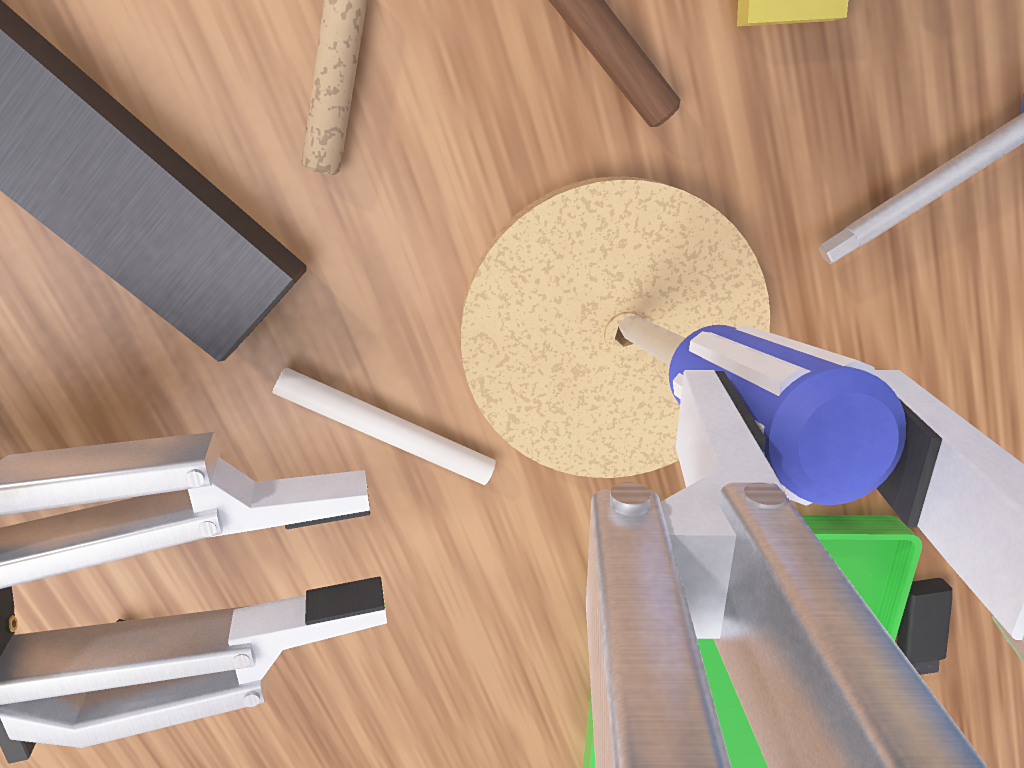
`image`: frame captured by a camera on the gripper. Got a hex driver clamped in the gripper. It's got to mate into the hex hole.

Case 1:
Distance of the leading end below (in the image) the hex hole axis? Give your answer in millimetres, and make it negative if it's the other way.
-5.4
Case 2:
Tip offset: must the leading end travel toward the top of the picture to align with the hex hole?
No
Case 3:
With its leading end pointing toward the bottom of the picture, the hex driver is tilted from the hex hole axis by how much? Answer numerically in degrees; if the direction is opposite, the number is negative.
+9
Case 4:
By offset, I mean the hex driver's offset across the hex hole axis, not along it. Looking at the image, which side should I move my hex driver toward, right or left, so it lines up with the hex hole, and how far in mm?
Right, 0.9 mm
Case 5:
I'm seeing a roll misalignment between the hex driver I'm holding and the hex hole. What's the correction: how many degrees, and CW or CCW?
16° CCW
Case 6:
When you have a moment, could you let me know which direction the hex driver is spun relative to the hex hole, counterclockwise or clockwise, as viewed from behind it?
Clockwise
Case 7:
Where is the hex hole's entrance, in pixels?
(627, 334)
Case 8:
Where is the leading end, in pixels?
(630, 326)
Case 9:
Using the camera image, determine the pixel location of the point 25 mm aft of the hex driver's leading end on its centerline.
(651, 337)
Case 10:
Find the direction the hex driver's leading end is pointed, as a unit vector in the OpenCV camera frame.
[-0.07, -0.20, 0.98]
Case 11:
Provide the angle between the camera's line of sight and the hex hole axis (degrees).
21°
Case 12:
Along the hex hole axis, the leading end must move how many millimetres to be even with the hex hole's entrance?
8.7 mm
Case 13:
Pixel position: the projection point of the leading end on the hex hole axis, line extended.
(632, 342)
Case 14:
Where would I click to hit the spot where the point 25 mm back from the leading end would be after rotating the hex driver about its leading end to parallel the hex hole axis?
(648, 351)
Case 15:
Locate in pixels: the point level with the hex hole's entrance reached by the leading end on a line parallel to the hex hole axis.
(625, 319)
